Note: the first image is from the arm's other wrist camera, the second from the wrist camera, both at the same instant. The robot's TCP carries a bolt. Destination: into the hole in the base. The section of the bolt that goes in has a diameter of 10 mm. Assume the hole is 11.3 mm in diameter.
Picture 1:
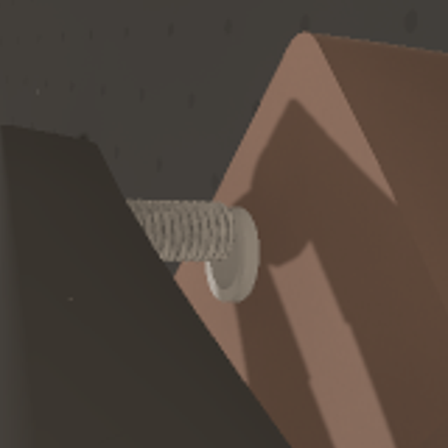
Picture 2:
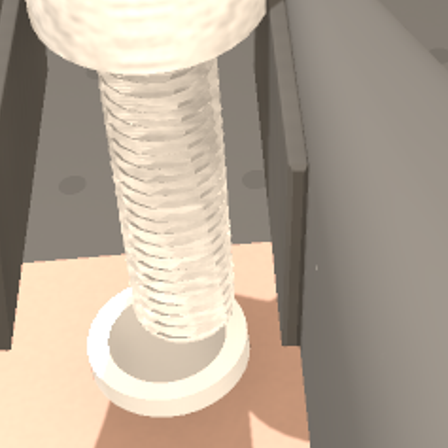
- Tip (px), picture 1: (219, 231)
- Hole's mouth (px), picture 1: (224, 254)
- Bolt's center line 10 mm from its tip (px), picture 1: (164, 230)
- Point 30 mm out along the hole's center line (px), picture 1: (42, 250)
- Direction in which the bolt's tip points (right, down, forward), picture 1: [0.92, 0.00, 0.38]
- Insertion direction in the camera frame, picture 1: [0.95, 0.02, 0.30]
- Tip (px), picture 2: (184, 304)
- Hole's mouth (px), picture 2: (166, 335)
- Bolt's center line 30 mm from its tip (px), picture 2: (157, 71)
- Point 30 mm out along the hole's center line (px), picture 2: (116, 88)
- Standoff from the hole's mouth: 1 mm
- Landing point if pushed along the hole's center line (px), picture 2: (185, 308)
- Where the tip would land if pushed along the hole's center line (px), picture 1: (223, 231)
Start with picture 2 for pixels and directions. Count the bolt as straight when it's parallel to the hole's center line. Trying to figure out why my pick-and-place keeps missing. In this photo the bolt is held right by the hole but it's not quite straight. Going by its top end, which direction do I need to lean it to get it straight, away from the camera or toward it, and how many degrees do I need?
Away from the camera, 4°
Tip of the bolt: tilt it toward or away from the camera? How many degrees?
Toward, 4°
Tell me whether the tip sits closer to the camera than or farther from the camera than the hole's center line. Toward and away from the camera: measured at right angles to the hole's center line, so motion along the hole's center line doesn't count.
Farther
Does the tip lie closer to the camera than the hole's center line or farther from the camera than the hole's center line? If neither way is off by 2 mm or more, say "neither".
Farther
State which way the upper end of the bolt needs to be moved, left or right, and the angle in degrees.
Left, 3 degrees
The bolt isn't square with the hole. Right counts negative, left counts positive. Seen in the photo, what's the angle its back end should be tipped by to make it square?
3°
